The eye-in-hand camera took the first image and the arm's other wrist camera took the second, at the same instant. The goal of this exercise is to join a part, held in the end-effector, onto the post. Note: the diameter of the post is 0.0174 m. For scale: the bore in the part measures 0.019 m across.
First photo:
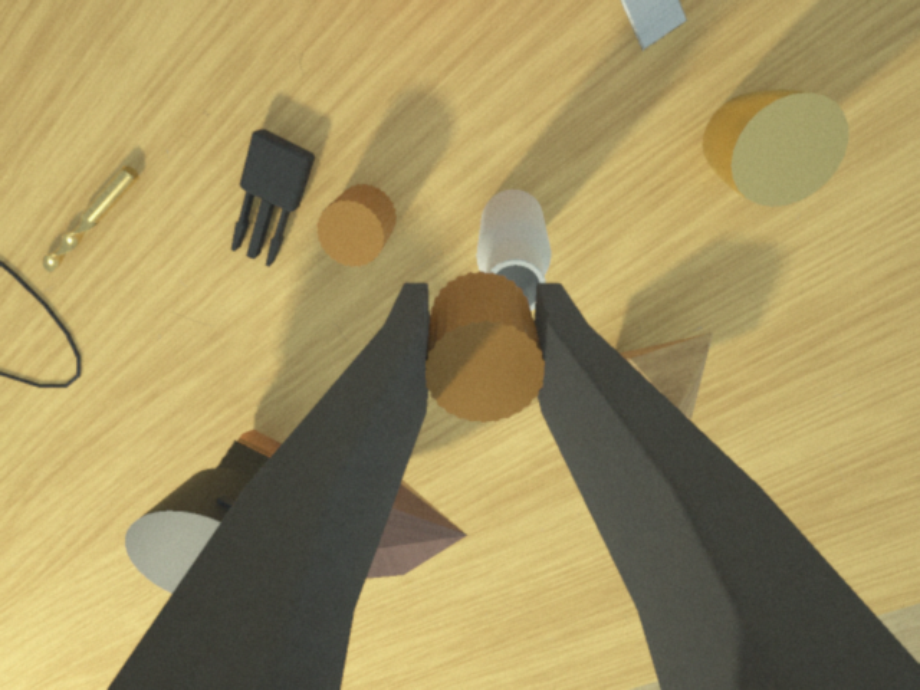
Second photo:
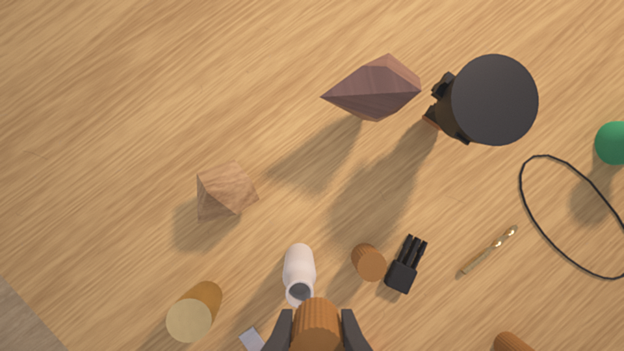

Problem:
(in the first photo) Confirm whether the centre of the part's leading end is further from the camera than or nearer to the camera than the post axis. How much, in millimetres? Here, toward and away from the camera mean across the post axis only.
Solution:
nearer, 2.4 mm

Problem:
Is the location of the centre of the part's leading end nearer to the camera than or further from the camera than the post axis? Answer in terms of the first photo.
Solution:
nearer

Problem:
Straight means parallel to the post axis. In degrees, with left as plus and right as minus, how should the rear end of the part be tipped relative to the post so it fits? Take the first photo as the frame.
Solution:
+4°

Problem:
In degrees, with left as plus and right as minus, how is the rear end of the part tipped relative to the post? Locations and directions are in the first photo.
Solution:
-4°

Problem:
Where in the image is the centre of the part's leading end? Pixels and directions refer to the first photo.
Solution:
(480, 318)

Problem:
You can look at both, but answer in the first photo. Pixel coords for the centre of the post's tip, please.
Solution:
(515, 288)

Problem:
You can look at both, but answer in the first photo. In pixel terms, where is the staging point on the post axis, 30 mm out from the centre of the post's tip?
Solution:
(517, 340)

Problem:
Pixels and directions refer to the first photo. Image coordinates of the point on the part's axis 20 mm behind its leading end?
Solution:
(483, 361)

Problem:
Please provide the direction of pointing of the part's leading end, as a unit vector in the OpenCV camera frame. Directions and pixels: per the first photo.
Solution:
[0.00, -0.50, 0.86]

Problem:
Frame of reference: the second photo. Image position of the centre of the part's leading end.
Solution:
(316, 320)

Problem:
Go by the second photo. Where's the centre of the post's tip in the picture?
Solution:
(299, 294)

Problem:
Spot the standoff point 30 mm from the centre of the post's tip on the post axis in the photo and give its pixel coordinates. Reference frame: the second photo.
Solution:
(299, 324)

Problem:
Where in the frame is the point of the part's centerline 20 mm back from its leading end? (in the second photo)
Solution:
(316, 347)

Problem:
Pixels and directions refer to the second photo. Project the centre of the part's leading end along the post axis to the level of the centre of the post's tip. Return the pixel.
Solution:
(314, 297)

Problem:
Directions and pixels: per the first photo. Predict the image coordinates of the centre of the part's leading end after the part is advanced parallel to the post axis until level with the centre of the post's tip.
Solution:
(483, 280)

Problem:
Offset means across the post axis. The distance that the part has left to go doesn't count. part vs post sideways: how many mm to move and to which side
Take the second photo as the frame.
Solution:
8.8 mm, left

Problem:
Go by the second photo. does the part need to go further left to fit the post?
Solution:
yes
